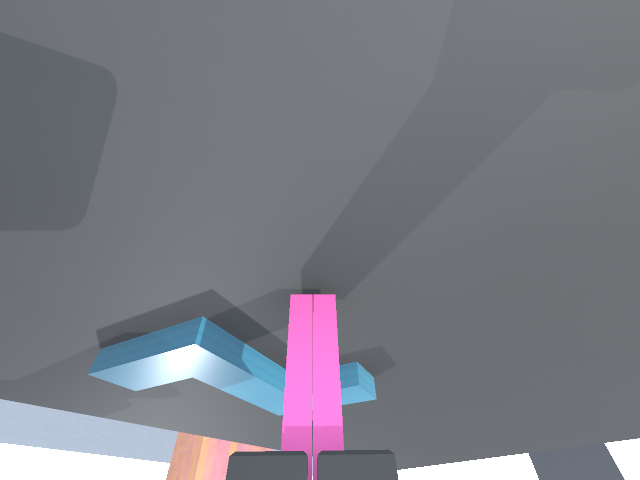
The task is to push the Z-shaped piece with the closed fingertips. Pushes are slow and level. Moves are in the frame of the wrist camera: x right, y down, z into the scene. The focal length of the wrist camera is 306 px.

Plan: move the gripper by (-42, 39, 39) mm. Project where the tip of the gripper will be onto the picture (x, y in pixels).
(230, 367)

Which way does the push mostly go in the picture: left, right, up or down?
left

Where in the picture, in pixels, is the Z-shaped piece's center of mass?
(248, 376)

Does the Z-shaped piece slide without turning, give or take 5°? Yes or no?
No
